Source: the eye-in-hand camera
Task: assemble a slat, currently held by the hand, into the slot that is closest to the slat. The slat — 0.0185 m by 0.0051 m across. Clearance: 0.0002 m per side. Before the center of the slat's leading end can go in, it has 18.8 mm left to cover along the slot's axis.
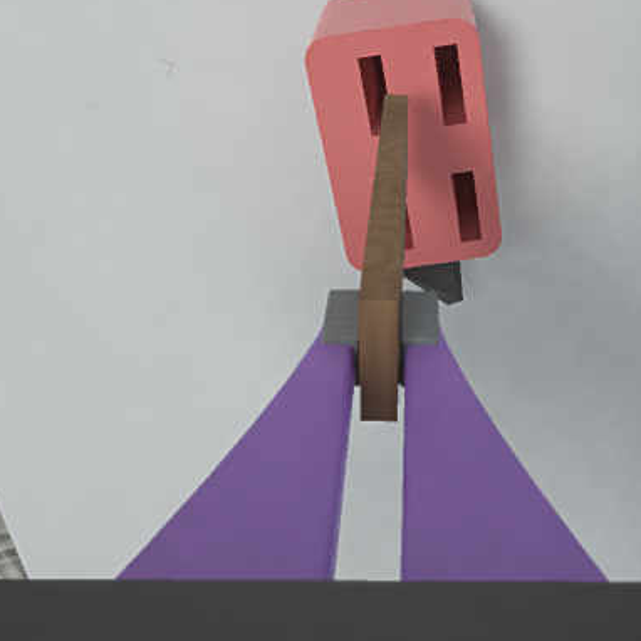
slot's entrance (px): (376, 96)
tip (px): (396, 135)
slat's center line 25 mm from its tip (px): (393, 174)
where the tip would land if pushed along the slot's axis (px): (397, 110)
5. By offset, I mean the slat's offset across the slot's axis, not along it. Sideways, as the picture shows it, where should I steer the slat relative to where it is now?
Further left
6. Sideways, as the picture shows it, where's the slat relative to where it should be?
Too far right
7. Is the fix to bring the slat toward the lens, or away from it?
Toward the lens, 2.6 mm.
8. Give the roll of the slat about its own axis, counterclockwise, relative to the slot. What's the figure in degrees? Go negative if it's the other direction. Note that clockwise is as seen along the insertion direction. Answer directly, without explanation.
-10
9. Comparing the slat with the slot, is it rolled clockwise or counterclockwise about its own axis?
clockwise
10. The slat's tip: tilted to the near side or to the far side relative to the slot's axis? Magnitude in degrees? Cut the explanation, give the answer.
1 deg to the far side
